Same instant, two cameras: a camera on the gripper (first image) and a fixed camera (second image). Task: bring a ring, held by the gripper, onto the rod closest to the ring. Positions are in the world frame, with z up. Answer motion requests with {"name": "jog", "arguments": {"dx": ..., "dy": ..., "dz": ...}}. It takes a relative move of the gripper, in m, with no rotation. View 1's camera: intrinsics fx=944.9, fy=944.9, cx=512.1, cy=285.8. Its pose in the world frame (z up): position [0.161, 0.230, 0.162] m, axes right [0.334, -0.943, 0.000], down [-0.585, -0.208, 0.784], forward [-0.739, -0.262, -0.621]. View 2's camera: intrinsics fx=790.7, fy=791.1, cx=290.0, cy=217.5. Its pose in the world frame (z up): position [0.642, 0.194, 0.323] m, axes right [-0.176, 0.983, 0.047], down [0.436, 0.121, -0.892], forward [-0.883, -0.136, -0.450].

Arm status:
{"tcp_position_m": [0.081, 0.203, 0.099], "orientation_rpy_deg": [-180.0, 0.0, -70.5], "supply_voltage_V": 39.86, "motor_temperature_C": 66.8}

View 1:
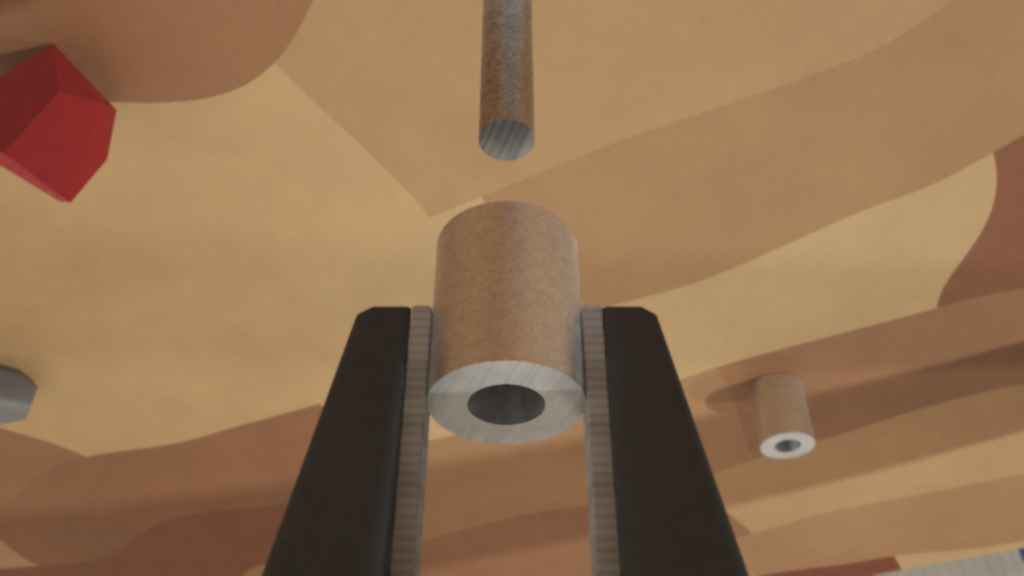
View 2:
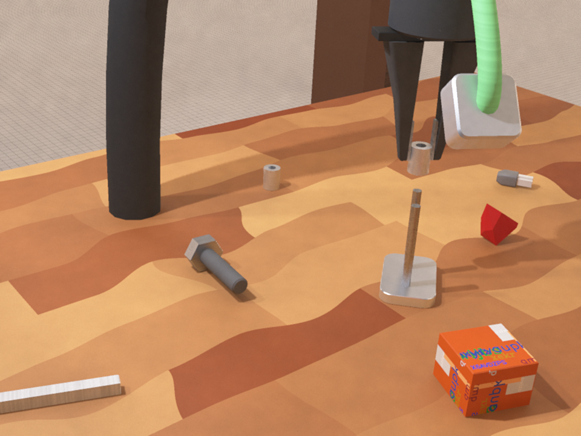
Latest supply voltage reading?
39.86 V
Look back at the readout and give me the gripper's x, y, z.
[0.081, 0.203, 0.099]
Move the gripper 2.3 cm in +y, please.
{"name": "jog", "arguments": {"dx": 0.000, "dy": 0.023, "dz": 0.000}}
